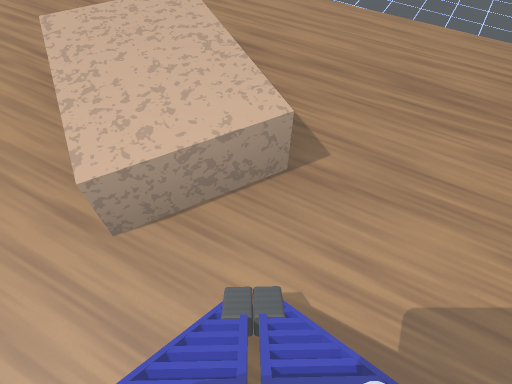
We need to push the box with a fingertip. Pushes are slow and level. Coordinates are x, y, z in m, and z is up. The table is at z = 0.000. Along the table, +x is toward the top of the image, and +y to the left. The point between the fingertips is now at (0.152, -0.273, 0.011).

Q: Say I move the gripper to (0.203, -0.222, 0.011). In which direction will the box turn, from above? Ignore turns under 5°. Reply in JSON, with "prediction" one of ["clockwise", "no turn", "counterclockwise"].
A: {"prediction": "clockwise"}
